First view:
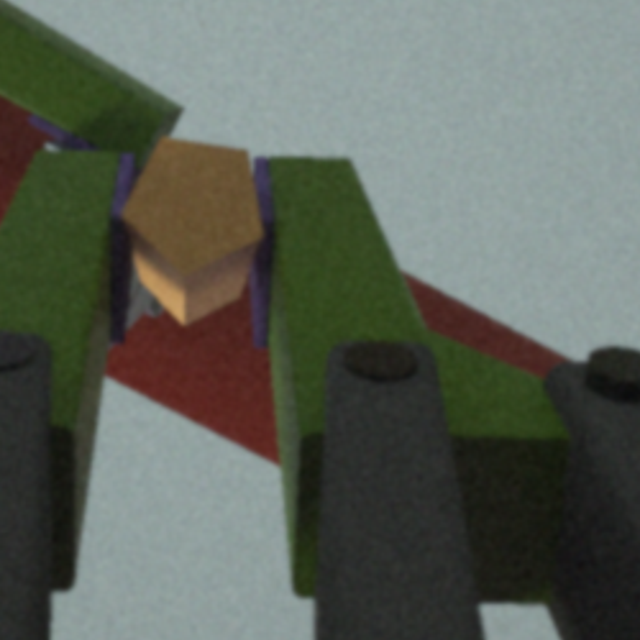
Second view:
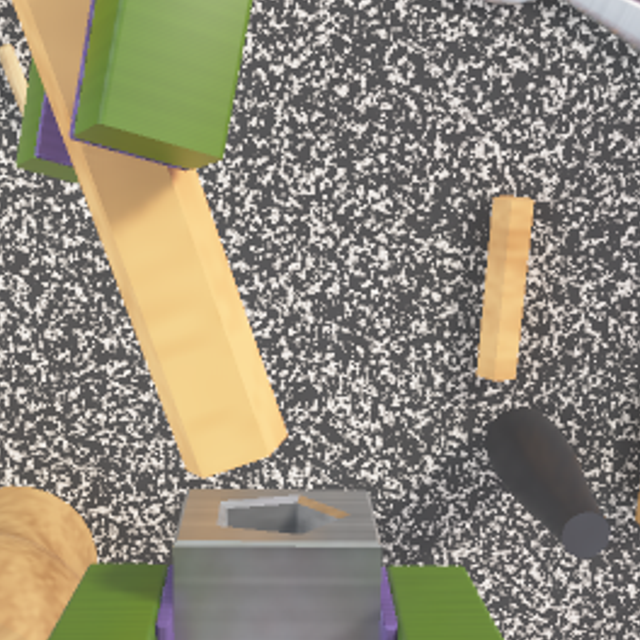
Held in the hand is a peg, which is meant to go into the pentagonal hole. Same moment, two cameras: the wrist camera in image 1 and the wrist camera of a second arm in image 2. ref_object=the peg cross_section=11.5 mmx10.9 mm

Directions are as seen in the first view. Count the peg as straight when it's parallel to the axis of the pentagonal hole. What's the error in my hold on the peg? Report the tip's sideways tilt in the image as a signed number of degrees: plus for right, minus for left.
-9°

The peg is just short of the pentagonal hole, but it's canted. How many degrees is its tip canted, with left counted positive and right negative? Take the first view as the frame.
+9°

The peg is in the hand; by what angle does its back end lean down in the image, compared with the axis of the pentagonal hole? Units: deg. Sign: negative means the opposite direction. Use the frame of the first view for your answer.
-17

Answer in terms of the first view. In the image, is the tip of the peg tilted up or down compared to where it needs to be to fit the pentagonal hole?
down

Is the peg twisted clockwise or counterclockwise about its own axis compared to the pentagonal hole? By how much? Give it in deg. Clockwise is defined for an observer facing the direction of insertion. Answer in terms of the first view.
Counterclockwise, 19°

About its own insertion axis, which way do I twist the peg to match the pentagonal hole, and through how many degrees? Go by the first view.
Clockwise, through 19 degrees.

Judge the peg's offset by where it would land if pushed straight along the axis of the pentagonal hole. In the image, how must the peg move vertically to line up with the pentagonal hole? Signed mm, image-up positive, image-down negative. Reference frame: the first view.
+2 mm

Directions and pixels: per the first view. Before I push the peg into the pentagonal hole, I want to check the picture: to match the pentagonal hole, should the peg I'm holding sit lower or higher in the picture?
higher
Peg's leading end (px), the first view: [192, 273]
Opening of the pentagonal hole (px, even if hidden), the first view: [76, 247]
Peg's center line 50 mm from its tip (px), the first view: [195, 204]
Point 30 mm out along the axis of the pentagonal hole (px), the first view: [1, 297]
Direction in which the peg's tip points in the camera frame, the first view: [0.00, 0.24, 0.97]
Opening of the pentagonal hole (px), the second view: [277, 513]
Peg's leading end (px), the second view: [236, 456]
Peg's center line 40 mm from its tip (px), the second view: [99, 75]
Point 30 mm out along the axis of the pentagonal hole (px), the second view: [280, 189]
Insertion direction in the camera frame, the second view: [-0.01, 0.96, 0.28]
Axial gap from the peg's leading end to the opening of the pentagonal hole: 2 mm
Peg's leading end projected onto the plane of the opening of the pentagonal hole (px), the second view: [236, 475]
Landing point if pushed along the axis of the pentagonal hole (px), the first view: [195, 270]

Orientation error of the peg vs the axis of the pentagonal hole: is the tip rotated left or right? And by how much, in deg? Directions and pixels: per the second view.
Right, 19°

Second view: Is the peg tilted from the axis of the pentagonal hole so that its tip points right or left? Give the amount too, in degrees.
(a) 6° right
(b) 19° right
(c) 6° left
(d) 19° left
b

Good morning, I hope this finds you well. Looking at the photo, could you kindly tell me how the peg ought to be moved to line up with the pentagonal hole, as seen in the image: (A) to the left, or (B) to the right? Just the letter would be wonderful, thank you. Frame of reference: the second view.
B

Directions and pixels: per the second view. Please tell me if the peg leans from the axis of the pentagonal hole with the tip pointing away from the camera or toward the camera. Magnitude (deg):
Toward, 1°
